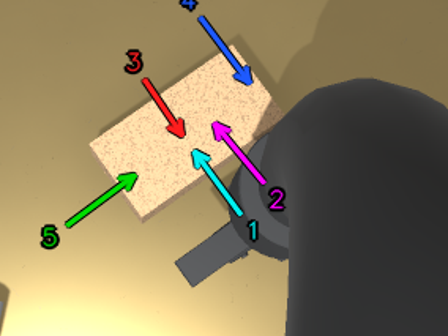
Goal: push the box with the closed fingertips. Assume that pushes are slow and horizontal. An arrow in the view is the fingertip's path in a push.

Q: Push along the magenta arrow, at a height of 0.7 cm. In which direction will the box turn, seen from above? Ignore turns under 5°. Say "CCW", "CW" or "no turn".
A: CCW

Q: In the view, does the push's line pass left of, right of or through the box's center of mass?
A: Right of it

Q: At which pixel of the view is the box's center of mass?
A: (186, 136)

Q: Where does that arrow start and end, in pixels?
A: From (263, 182) to (215, 124)
